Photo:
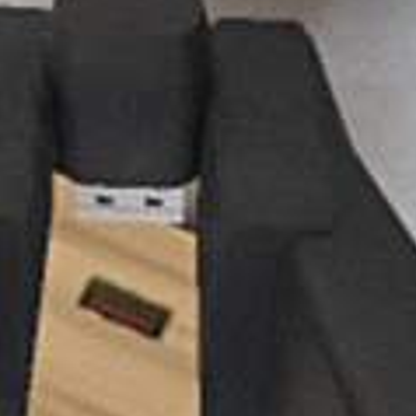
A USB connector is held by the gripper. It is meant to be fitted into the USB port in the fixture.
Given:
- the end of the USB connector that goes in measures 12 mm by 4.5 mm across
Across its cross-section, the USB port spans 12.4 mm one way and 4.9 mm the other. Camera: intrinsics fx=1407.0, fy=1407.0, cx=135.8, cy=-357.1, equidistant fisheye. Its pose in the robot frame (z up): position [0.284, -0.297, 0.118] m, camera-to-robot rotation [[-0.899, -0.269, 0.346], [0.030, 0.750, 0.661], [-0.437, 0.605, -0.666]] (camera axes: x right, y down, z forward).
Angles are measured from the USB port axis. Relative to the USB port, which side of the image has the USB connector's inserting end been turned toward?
Right

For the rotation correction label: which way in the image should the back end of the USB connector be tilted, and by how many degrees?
Right, 1.9°

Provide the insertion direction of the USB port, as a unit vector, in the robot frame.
[0.06, 1.00, 0.00]

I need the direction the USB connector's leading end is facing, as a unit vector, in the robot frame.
[0.02, 1.00, 0.02]

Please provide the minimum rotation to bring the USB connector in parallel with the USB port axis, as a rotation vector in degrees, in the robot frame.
[-1, 0, -2]

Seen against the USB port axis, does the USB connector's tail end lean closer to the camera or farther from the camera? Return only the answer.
Farther

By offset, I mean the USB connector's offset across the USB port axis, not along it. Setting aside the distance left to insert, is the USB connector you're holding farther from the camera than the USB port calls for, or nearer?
Nearer

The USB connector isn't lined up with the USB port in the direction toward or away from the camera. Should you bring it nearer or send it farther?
Farther

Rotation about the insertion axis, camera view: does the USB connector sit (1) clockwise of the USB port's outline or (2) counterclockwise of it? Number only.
2

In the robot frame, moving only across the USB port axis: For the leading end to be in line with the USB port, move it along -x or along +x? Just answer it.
+x

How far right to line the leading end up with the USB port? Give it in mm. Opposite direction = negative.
0.1
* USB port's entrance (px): (125, 308)
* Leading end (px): (130, 205)
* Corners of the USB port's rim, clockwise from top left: (93, 276), (173, 312), (158, 341), (77, 304)
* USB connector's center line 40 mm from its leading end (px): (128, 12)
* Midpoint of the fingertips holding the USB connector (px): (129, 119)
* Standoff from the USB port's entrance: 41.0 mm
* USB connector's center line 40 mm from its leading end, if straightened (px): (141, 24)
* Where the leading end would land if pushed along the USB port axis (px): (123, 322)
